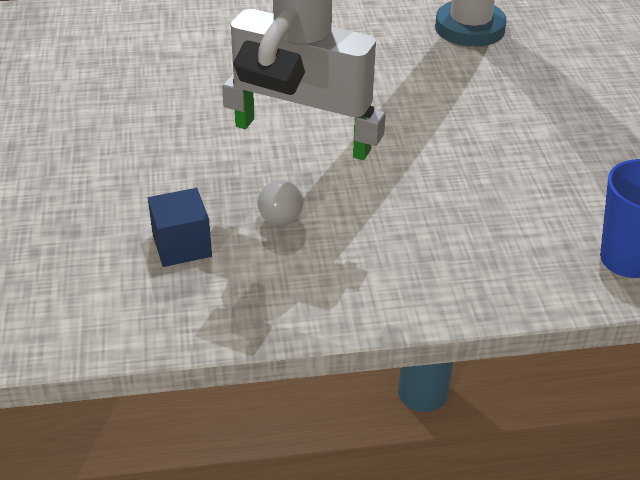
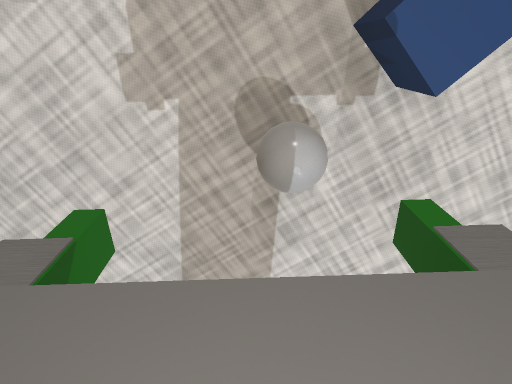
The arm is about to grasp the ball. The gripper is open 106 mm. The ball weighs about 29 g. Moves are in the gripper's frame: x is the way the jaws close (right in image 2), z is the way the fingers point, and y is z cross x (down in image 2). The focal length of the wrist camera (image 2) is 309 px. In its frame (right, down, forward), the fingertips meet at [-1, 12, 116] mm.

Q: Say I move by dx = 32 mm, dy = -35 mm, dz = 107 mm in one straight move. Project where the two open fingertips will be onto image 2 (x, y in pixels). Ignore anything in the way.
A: [217, 92] and [382, 88]

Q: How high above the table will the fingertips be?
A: 3 mm

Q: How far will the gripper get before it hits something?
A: About 87 mm
